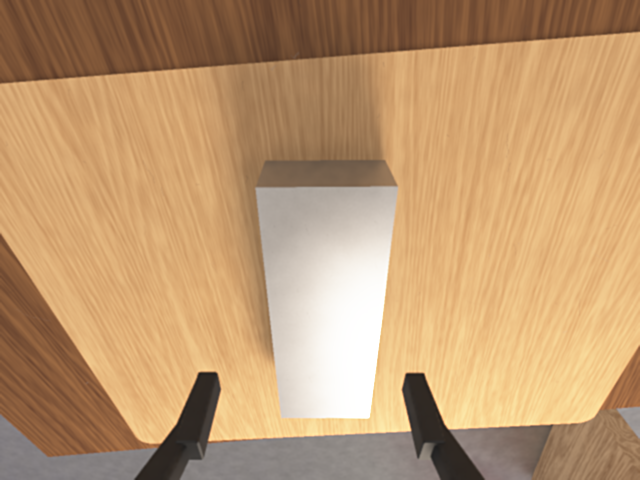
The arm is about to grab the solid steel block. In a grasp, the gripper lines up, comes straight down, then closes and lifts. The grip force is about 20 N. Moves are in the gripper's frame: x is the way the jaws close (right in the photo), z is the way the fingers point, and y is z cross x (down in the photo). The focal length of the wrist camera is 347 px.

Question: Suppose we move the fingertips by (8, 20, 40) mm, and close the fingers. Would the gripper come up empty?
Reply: Yes

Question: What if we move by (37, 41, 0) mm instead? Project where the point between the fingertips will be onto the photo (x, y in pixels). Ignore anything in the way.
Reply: (391, 436)

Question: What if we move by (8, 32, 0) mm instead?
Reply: (329, 425)
